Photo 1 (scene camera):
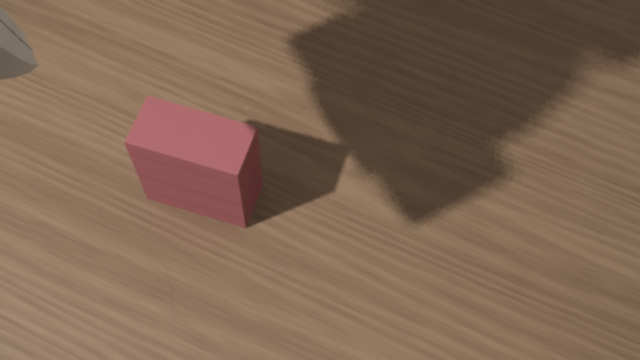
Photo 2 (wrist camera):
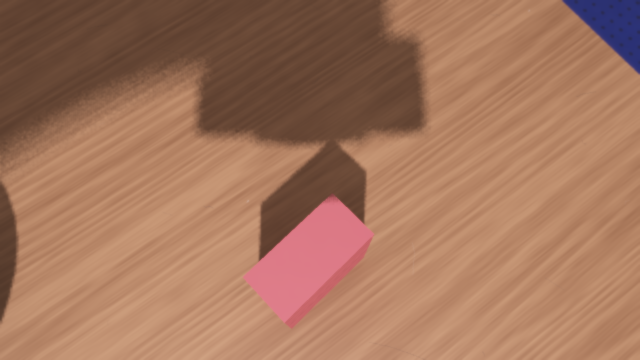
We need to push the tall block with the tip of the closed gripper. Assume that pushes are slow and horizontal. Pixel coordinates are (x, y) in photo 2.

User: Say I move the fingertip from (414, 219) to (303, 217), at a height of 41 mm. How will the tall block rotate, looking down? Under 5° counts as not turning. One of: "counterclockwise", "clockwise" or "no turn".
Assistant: counterclockwise
